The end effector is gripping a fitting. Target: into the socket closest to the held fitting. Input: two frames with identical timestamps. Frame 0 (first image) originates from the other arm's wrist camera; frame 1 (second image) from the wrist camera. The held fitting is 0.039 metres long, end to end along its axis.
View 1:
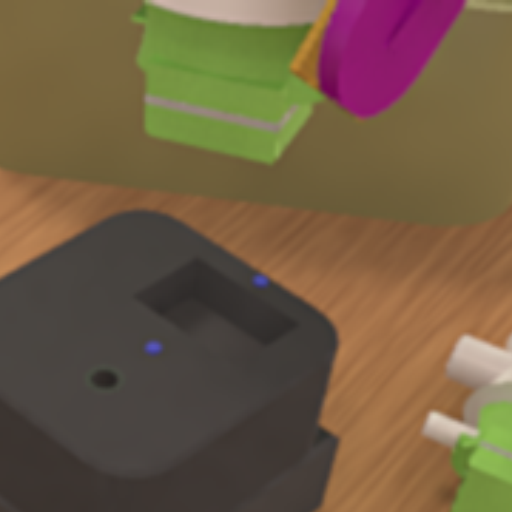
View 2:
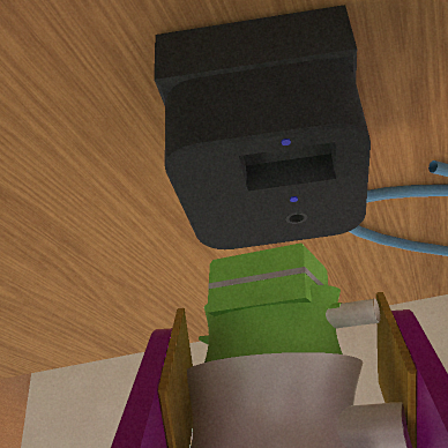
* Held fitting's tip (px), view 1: [227, 127]
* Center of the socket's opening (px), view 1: [215, 310]
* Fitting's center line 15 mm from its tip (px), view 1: [233, 20]
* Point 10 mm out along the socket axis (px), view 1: [225, 253]
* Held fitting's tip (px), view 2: [269, 262]
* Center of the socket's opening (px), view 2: [289, 167]
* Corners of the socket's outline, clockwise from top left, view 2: [238, 155], [335, 141], [336, 178], [248, 191]
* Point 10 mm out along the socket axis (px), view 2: [295, 205]
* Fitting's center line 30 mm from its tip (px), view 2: [270, 430]
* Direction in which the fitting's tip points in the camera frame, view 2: [0.00, -0.85, 0.53]
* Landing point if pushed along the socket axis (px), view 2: [258, 160]
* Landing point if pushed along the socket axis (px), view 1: [204, 276]
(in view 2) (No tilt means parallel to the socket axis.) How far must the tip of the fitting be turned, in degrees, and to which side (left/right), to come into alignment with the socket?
5 degrees, left
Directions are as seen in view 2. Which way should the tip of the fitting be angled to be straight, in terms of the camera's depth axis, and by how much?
Away from the camera, 2°
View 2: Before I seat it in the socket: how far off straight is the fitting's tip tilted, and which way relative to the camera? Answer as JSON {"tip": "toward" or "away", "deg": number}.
{"tip": "toward", "deg": 2}
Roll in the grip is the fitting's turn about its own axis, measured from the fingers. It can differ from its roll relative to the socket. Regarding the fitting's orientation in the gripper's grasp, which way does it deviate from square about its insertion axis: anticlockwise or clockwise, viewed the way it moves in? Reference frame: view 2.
Anticlockwise
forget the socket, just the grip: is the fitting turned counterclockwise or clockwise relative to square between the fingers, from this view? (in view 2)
counterclockwise
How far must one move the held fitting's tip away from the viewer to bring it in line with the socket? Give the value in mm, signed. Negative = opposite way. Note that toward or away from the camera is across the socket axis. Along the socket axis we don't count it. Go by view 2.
4
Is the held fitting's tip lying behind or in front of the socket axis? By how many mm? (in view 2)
In front, 4 mm
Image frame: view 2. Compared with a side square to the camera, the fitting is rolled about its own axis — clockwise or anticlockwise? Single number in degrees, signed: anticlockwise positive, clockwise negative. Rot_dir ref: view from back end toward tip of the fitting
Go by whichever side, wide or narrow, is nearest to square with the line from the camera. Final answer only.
24
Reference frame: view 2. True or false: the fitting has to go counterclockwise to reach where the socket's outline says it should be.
False.
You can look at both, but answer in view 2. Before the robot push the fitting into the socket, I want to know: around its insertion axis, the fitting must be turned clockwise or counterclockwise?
Clockwise
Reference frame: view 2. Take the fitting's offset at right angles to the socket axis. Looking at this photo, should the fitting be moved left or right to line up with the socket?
It should be moved right.
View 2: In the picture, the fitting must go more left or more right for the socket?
More right
